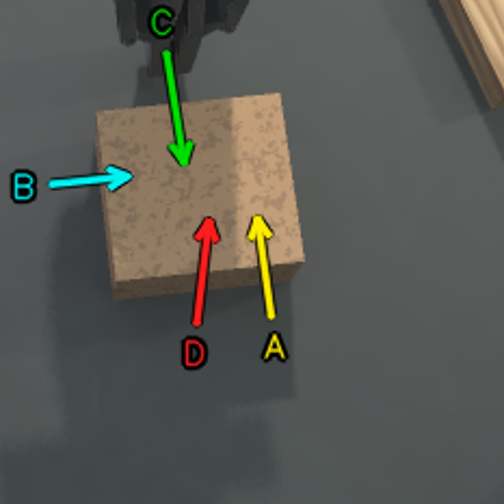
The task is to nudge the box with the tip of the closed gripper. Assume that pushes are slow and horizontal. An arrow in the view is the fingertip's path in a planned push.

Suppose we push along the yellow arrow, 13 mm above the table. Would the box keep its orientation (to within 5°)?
No.
